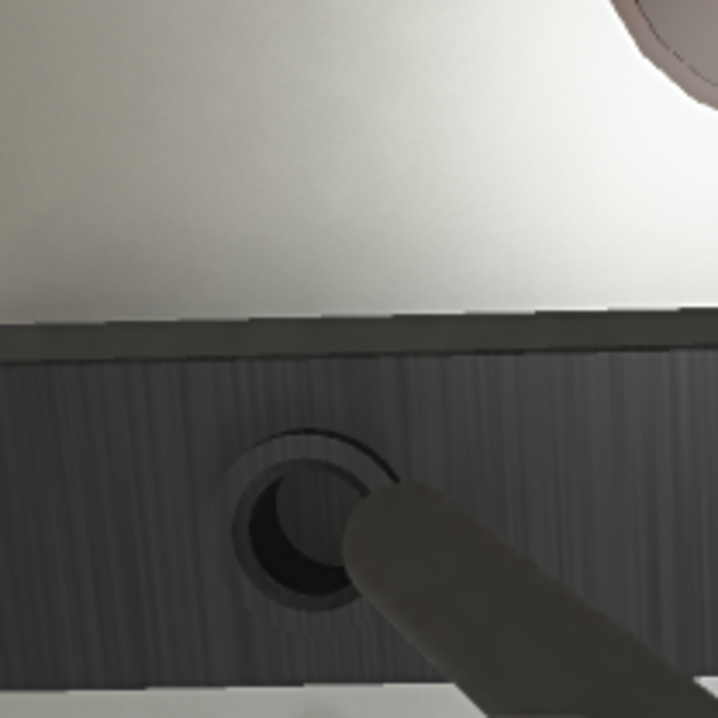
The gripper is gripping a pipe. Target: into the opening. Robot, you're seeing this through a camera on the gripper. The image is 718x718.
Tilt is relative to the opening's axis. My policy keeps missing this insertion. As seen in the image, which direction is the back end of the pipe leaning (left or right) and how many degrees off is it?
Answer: Right, 22.5 degrees
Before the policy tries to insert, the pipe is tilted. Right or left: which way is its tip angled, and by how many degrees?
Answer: Left, 22.5 degrees
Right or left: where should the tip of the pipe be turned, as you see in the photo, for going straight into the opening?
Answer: right
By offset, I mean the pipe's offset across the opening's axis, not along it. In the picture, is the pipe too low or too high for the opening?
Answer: It's too high in the picture.
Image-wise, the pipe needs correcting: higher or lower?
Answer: Lower
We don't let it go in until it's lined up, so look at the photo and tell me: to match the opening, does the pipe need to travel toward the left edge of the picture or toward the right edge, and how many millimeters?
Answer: Toward the left edge, 12.0 mm
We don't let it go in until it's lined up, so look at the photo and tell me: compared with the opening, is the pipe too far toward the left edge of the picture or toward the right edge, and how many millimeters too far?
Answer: Toward the right edge, 12.0 mm
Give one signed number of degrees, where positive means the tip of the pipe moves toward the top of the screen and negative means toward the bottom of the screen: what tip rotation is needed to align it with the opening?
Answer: -2.2
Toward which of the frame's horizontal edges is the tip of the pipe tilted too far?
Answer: Toward the top edge
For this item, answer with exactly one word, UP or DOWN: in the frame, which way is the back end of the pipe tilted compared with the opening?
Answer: DOWN
